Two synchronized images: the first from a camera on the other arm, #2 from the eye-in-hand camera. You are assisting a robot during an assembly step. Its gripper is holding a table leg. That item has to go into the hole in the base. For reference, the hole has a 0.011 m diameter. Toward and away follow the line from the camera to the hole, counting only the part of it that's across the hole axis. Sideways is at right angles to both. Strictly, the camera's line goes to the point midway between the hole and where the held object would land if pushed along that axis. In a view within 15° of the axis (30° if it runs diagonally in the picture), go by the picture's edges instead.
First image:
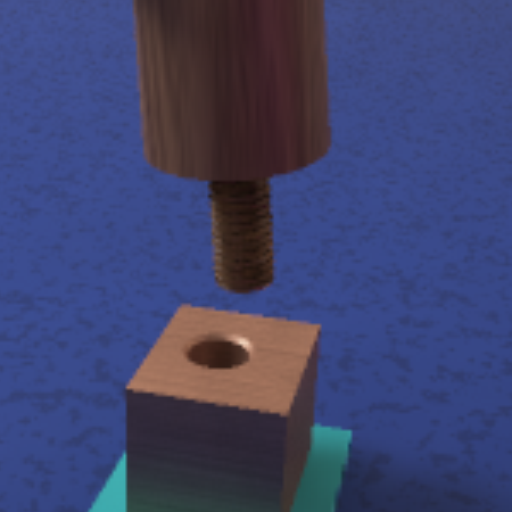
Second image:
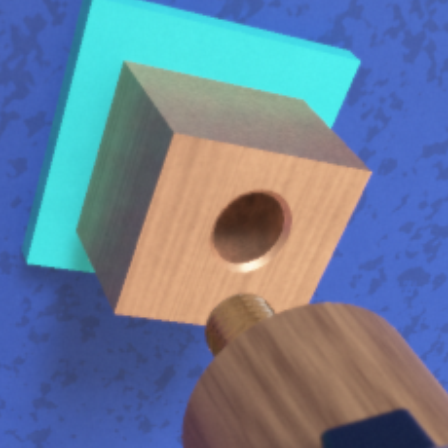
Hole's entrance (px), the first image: (218, 350)
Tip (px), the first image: (245, 280)
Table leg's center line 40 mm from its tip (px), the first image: (230, 39)
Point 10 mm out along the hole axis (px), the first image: (220, 299)
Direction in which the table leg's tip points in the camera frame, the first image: [0.05, 0.90, 0.44]
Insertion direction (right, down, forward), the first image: [-0.04, 0.92, 0.40]
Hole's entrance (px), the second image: (250, 232)
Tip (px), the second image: (237, 325)
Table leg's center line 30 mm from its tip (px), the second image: (316, 444)
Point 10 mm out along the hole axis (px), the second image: (274, 266)
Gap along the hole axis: 17.5 mm
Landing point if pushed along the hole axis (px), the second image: (199, 261)
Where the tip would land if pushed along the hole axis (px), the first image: (241, 372)
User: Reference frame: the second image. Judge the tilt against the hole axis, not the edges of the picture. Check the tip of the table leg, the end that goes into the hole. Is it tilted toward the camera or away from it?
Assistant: Away from it
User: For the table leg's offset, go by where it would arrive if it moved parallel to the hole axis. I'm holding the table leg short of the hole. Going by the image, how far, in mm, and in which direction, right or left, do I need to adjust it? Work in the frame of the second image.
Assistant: 8.3 mm, right
